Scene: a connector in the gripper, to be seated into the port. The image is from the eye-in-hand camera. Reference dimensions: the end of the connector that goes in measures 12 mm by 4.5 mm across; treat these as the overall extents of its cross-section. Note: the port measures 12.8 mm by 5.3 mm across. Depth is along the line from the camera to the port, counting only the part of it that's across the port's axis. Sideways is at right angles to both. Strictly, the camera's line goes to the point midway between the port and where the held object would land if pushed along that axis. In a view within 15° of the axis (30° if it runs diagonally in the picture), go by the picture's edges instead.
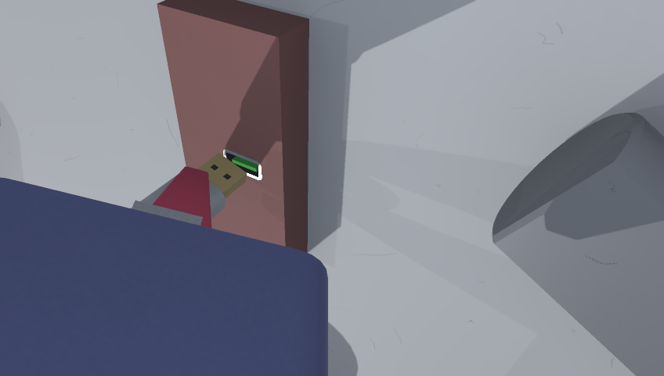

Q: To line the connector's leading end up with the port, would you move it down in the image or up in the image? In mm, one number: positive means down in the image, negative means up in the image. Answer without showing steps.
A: +1.4
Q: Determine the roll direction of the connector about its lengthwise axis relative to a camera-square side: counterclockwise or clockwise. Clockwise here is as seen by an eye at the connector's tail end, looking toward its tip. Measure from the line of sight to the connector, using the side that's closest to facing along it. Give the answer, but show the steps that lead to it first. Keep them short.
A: Across its tip, its midline runs from (218, 157) to (246, 177)
Square to the camera, that would run from (220, 152) to (244, 181)
So it's rolled about 28° counterclockwise
Answer: Counterclockwise
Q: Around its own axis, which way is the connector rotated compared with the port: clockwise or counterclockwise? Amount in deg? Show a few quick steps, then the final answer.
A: Across its tip, its midline runs from (218, 157) to (246, 177)
Matched to the port, that would run from (218, 160) to (246, 173)
So it's rolled about 15° clockwise
Answer: 15 degrees clockwise
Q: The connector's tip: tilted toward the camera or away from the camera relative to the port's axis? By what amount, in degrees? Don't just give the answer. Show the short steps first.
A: If it were straight, the connector would be seen about 53° from end-on
It's seen about 58° from end-on
Its tail end leans 58 - 53 = 5° away from the camera, so its tip points toward the camera
Answer: 5 degrees toward
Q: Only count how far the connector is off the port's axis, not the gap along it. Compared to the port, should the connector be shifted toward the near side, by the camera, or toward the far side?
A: Toward the near side, 2.0 mm.
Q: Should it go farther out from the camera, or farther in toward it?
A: Farther in toward the camera, 2.0 mm.
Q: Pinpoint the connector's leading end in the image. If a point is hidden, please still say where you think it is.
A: (232, 167)
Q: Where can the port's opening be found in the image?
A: (242, 164)
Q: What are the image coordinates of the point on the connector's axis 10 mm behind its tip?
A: (210, 184)
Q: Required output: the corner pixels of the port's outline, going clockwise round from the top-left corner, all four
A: (225, 151), (258, 164), (259, 177), (227, 164)
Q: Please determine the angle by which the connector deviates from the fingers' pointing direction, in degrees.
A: 34
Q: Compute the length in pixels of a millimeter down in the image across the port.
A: 3.1
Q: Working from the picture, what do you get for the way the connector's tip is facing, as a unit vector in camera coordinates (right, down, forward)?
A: [0.57, -0.55, 0.61]
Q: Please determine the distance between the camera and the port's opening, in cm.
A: 17.0 cm
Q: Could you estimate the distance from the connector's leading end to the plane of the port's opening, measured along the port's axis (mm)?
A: 2.0
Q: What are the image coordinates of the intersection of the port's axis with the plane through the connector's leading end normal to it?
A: (238, 167)
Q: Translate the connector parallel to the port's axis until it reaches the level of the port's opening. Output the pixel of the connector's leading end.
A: (236, 163)
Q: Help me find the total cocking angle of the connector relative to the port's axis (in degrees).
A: 5
